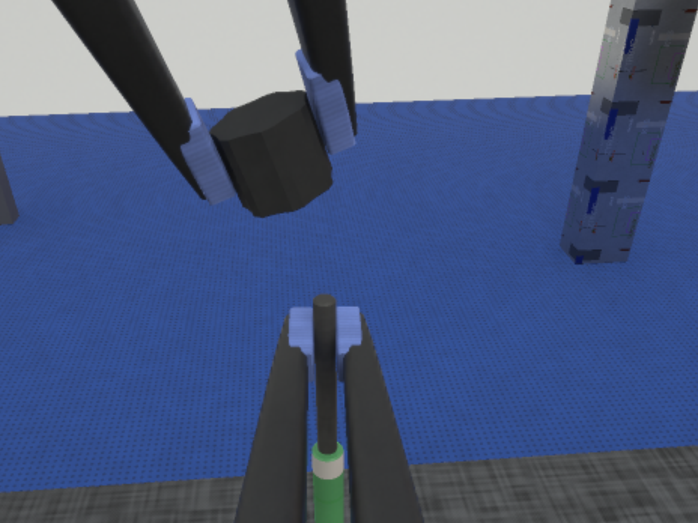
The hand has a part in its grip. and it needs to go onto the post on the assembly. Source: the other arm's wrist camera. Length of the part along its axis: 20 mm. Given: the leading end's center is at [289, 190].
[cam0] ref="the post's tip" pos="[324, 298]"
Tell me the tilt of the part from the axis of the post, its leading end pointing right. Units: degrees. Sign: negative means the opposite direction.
18
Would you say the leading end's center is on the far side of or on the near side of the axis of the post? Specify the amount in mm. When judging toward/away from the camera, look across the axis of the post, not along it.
Far side, 5.8 mm
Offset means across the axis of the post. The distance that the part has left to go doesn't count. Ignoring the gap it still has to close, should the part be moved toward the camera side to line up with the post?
Yes
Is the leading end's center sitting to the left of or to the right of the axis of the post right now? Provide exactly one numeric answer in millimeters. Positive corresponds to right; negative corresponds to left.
-7.9
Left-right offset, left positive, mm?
7.9 mm
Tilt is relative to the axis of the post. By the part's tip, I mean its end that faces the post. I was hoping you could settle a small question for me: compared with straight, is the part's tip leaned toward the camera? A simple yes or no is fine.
No
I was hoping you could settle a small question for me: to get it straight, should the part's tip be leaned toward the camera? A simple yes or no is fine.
Yes
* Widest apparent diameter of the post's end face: 19 px
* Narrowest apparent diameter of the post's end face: 10 px
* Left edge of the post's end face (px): [314, 298]
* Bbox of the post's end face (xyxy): [314, 293, 333, 303]
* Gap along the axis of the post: 28.1 mm
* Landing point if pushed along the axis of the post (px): [294, 288]
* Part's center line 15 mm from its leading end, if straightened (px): [285, 129]
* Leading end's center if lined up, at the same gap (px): [321, 198]
